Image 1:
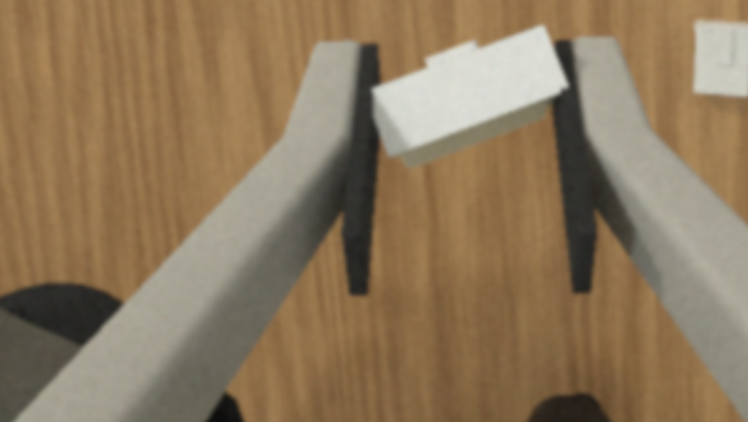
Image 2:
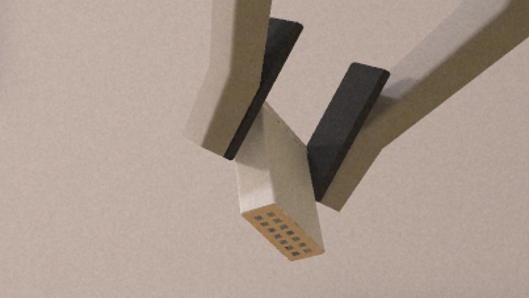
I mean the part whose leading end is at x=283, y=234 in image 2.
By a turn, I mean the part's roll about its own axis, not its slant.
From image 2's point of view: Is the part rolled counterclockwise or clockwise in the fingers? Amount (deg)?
20° clockwise
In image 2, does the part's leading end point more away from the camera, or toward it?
Toward
